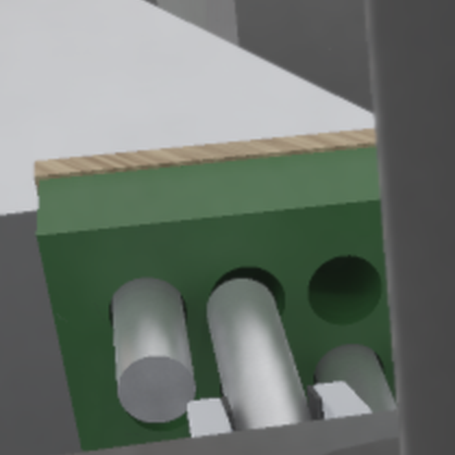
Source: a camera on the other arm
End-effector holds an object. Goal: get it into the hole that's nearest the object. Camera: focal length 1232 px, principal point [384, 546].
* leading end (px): [241, 310]
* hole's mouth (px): [247, 302]
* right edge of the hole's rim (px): [284, 293]
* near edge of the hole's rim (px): [239, 267]
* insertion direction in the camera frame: [-0.20, -0.59, 0.78]
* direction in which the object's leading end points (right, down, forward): [-0.21, -0.59, 0.78]
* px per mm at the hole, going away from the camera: 4.1
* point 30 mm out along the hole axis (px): [264, 366]
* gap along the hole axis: 3.6 mm
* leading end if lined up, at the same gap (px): [249, 309]
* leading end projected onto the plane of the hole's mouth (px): [239, 303]
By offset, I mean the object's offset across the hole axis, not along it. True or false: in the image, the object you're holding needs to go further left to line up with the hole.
False
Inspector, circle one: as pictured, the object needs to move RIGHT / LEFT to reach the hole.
Right
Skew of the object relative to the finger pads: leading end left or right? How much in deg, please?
0 degrees
